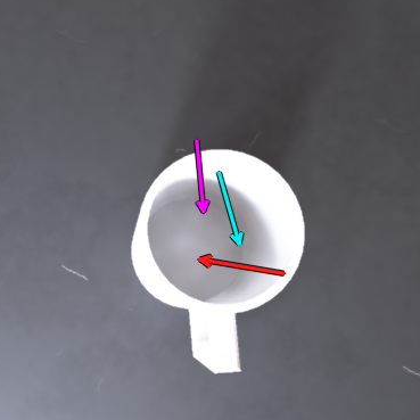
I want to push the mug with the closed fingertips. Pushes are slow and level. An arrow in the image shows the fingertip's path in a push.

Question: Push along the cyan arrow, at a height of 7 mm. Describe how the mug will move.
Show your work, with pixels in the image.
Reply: The push goes from [219, 172] to [239, 243].
In the image, it goes mostly down.
The center of mass is at [200, 254]. Projected to the push's height, it's at [190, 259].
The push's line passes right of the center of mass.
Pushing down, right of the center of mass, turns it clockwise.
Answer: It slides, and turns clockwise by about 30° (seen from above).
